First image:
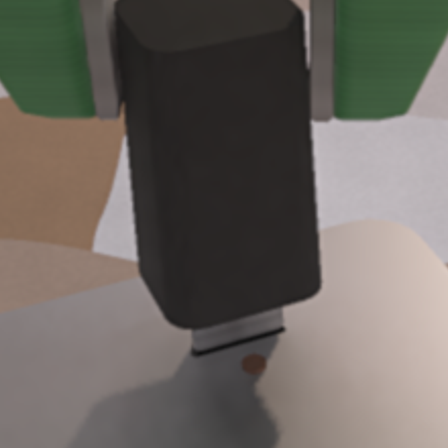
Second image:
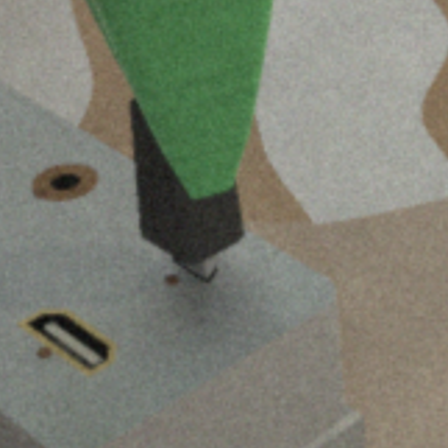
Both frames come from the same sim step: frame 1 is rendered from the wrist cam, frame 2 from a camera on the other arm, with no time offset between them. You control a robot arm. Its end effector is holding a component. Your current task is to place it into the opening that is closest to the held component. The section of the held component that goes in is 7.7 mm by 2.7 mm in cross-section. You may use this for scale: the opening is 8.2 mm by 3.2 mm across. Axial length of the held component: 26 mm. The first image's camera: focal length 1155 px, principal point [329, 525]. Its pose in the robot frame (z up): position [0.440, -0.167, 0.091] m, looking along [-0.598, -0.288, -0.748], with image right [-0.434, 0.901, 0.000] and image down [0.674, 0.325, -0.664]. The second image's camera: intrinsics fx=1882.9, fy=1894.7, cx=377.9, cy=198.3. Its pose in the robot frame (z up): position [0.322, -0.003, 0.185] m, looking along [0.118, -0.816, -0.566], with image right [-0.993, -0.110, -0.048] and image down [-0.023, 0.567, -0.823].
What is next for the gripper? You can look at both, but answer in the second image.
It's lined up and straight, so guide it straight in.
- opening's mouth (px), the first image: [233, 333]
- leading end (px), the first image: [234, 330]
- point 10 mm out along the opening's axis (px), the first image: [225, 226]
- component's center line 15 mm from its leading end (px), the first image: [220, 161]
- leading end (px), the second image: [196, 264]
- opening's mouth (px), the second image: [197, 266]
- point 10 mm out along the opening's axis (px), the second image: [189, 206]
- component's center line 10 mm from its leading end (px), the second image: [188, 204]
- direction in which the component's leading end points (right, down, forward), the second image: [0.05, 0.82, 0.56]
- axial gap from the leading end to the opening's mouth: 0 mm
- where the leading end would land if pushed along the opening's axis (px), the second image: [196, 267]
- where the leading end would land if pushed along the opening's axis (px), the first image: [234, 334]
